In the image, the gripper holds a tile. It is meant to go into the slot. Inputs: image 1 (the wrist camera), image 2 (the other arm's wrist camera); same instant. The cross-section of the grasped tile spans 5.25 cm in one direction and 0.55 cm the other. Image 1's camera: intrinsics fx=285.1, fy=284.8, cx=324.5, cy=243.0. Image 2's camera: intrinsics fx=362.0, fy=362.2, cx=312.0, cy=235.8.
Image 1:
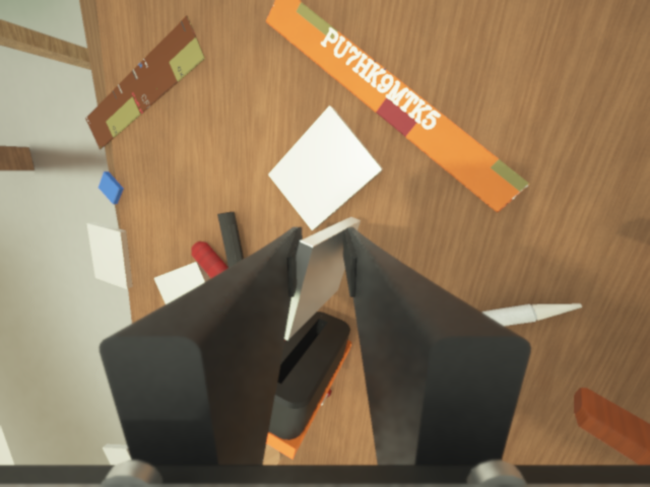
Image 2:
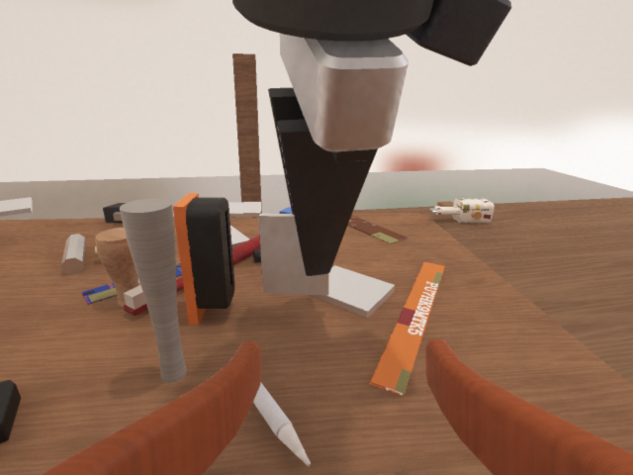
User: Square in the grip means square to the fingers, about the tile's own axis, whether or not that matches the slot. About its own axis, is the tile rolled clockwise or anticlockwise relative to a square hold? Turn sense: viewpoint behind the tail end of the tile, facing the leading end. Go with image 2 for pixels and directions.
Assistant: Clockwise

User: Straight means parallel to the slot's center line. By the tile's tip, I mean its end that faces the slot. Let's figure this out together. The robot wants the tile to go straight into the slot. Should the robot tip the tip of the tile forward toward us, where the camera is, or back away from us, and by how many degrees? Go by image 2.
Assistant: Forward toward us, 4 degrees.

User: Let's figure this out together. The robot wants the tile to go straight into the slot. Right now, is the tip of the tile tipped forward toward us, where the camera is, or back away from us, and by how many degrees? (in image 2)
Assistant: Back away from us, 4 degrees.

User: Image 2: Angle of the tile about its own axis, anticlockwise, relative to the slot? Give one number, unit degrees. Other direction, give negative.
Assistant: -3

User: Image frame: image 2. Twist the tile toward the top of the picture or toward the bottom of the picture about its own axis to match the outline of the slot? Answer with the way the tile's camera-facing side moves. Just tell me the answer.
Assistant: Down

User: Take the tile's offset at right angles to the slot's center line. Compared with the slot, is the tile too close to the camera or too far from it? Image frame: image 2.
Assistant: Too far

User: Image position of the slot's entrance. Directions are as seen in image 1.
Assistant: (303,345)

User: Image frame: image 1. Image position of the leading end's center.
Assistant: (312,308)

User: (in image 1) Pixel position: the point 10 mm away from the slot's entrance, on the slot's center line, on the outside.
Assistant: (306,329)

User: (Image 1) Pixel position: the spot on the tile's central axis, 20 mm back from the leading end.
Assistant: (322,273)

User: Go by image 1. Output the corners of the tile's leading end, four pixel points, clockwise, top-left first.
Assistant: (276,334), (329,286), (337,290), (287,340)

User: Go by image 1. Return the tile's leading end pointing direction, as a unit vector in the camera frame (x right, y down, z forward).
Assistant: [-0.25, 0.89, 0.37]

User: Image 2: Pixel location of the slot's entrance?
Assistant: (229,250)

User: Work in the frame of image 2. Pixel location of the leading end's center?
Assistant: (261,254)

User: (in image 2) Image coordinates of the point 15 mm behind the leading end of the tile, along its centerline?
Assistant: (285,254)

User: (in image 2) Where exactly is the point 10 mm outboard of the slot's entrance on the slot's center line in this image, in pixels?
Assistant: (245,250)

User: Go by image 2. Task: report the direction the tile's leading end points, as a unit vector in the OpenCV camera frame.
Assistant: [-1.00, -0.02, 0.07]

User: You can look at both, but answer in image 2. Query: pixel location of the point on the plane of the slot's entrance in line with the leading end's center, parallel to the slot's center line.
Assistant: (229,254)

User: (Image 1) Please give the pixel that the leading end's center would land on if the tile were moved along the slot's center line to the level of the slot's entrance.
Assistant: (304,342)
